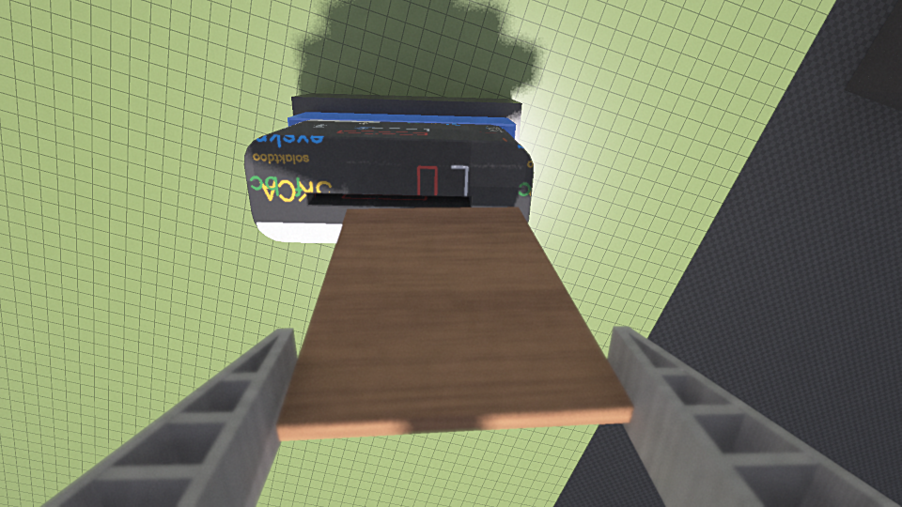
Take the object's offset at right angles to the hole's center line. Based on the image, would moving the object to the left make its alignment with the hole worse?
No

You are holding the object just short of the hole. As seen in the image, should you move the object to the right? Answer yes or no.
No

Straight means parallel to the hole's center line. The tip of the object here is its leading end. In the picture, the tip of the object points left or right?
left

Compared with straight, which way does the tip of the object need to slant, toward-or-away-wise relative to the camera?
Away from the camera
